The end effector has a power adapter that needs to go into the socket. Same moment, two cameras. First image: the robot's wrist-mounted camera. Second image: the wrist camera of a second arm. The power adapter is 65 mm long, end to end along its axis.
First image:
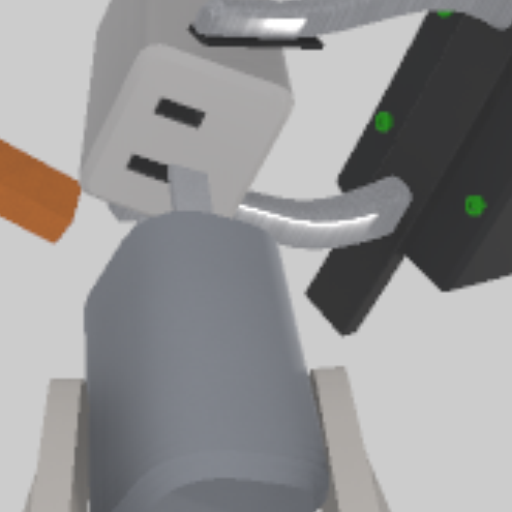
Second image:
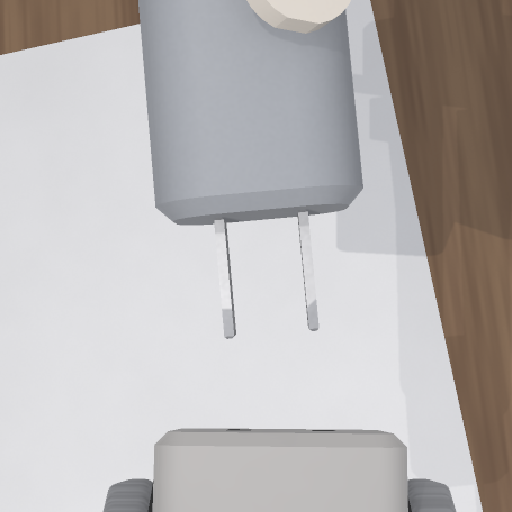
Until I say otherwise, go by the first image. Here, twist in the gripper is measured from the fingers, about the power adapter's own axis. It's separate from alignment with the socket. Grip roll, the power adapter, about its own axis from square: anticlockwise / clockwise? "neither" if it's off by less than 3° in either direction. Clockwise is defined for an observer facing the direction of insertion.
clockwise
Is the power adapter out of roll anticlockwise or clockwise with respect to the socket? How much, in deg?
clockwise, 0.9°
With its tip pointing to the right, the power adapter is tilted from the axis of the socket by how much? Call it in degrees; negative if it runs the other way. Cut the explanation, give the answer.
-3.9
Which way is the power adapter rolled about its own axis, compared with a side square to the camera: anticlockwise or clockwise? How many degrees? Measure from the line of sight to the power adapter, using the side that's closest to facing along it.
clockwise, 28.9°
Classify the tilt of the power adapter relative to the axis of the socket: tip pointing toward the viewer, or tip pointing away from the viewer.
toward
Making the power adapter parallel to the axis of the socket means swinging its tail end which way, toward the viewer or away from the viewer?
toward
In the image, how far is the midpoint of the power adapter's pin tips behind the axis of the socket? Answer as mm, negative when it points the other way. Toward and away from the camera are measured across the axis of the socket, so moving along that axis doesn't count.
2
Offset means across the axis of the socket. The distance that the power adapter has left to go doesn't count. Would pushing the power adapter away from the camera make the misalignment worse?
Yes
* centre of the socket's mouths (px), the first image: (165, 141)
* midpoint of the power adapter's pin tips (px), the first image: (170, 196)
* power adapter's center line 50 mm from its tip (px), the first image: (200, 441)
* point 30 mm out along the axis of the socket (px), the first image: (165, 243)
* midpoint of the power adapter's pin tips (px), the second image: (272, 334)
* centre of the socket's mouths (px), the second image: (281, 430)
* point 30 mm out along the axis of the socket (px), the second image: (282, 234)
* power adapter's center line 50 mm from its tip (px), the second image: (242, 13)
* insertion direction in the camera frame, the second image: [-0.01, 0.98, -0.19]
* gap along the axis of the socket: 14 mm
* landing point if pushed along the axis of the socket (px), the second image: (271, 430)
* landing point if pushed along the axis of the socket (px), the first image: (169, 150)
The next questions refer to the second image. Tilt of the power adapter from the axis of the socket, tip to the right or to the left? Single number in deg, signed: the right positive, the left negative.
5.6
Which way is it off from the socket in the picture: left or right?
Left
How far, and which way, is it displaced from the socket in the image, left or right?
2 mm left
